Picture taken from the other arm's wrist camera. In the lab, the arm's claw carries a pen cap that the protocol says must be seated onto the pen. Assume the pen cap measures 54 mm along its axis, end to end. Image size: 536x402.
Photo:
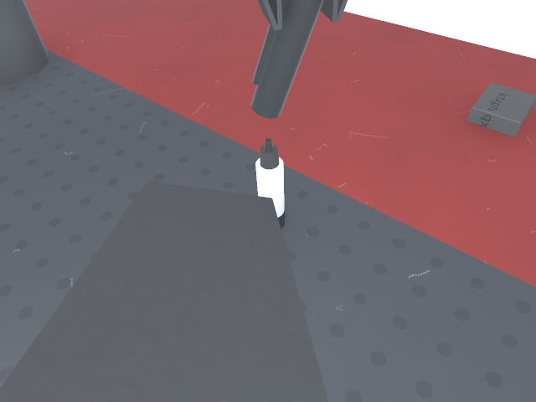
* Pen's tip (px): (268, 140)
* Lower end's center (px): (265, 110)
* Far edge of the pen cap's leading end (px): (265, 101)
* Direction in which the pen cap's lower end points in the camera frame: [-0.29, 0.68, 0.67]
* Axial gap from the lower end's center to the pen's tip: 12.7 mm
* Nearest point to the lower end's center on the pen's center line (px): (267, 115)
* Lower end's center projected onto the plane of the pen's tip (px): (266, 134)
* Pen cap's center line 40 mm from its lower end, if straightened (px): (260, 12)
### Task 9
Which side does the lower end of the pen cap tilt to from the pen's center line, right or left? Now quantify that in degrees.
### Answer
Left, 19°
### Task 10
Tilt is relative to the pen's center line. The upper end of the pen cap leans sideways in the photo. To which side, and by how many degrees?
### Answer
Right, 19°
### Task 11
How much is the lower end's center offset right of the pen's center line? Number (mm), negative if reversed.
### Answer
-0.6
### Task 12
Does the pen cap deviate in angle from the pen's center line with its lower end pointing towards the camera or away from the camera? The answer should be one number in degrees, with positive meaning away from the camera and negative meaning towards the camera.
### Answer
-2
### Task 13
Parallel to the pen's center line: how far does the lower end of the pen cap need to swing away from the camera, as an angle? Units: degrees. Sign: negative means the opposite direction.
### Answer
+2
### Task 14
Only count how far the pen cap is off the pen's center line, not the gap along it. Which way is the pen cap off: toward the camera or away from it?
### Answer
Away from the camera, 4.0 mm.
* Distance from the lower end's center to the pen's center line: 4.0 mm
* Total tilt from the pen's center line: 19°
